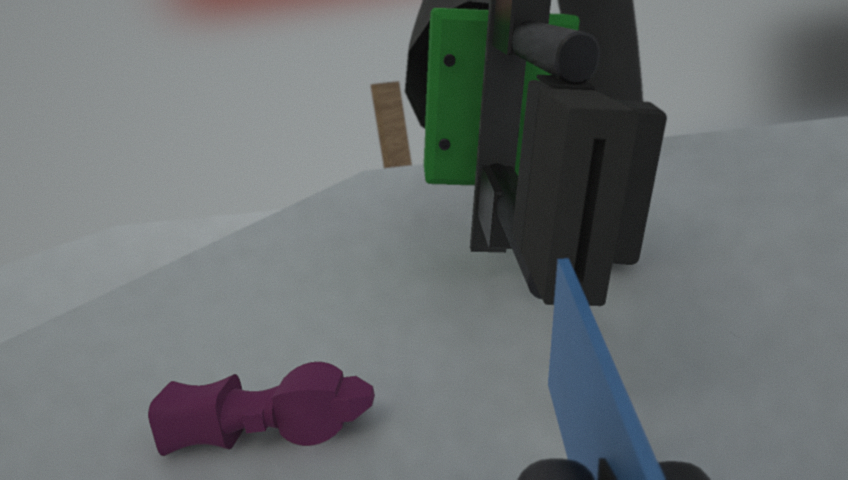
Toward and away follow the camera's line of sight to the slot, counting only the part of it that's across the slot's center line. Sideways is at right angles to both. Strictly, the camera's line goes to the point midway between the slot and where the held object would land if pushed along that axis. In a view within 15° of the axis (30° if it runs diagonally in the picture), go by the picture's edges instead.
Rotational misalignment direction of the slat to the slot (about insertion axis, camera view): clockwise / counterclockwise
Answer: counterclockwise
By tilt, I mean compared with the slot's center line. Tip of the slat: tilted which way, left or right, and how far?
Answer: 4° to the right
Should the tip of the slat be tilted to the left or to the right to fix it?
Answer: The tip should be tilted to the left.
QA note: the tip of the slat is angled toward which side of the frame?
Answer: Right
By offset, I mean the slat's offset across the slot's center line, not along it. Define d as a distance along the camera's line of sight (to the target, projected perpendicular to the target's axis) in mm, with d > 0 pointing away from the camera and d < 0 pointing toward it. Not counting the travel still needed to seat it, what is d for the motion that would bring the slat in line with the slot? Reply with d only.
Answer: -15
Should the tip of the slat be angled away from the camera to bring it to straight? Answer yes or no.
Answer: yes
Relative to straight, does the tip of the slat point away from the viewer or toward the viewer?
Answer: toward
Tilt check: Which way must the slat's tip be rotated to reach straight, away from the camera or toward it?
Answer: The tip must be rotated 2° away from the camera.
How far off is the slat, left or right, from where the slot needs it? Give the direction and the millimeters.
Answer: 17 mm left
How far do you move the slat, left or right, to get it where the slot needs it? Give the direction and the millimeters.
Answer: 17 mm right
